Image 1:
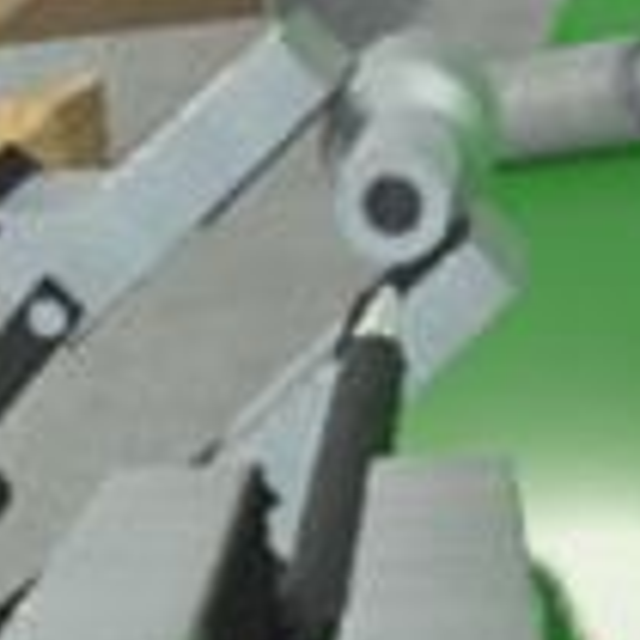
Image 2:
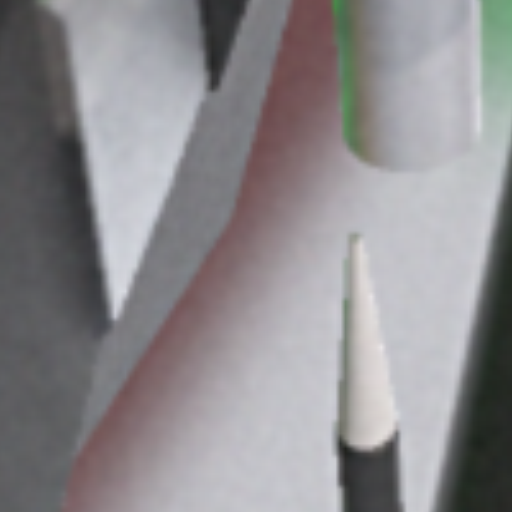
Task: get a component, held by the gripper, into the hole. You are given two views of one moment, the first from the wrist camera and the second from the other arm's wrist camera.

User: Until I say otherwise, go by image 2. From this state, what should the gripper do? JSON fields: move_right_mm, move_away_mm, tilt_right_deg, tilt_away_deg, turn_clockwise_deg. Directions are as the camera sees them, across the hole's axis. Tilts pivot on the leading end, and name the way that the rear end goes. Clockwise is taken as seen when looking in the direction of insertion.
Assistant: {"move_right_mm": 5.9, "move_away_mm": 4.0, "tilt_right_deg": 1, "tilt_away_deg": -1, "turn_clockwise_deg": 0}
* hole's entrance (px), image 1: (392, 205)
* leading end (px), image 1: (388, 290)
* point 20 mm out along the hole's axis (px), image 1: (379, 250)
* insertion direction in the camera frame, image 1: [0.00, -0.43, 0.90]
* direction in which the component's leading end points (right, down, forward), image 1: [-0.01, -0.43, 0.90]
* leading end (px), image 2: (354, 237)
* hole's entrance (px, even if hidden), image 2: (412, 127)
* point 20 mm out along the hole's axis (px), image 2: (420, 286)
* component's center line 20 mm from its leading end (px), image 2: (364, 388)
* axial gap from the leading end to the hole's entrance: 9.0 mm
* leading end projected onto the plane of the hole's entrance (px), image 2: (348, 161)
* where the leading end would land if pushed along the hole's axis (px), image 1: (394, 269)
